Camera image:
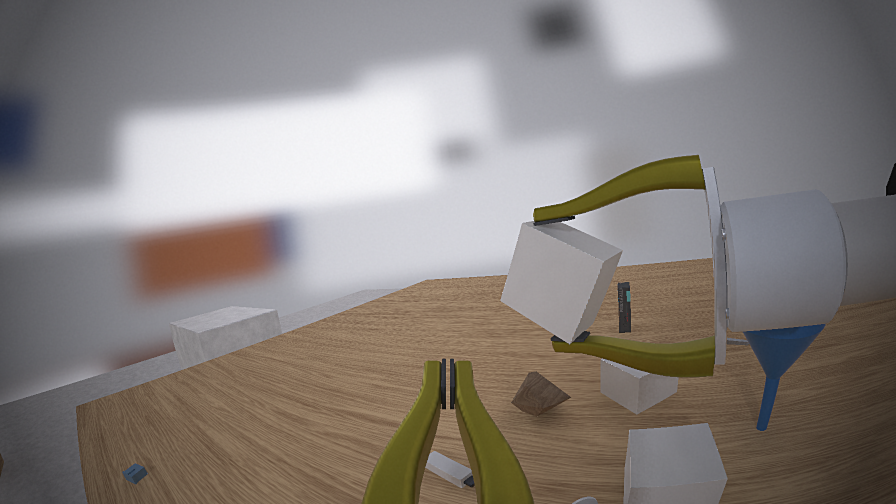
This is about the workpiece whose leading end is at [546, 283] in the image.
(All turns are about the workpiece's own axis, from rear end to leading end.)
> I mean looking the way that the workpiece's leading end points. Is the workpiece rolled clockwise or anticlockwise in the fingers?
anticlockwise
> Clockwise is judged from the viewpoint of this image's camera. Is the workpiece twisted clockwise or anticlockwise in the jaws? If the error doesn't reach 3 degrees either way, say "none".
clockwise
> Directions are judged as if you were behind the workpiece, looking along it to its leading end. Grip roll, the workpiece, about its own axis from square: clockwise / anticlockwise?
anticlockwise
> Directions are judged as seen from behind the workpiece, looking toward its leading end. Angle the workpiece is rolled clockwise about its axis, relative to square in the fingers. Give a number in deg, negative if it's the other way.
-29.0
